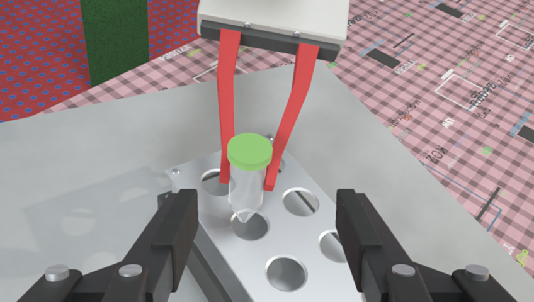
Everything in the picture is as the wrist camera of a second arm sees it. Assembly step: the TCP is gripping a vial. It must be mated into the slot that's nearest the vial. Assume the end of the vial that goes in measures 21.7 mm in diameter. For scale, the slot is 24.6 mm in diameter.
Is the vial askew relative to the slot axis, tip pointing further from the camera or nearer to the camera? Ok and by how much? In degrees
0 degrees
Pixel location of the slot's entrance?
(250, 224)
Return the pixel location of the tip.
(243, 219)
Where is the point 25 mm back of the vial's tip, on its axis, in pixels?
(245, 194)
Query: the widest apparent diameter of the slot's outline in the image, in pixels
37 px
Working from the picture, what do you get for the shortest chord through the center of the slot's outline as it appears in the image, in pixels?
29 px
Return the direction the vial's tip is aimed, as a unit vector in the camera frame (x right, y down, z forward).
[-0.09, 0.72, 0.68]
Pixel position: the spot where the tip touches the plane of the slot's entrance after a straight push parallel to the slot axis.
(242, 223)
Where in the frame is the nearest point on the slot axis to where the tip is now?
(250, 220)
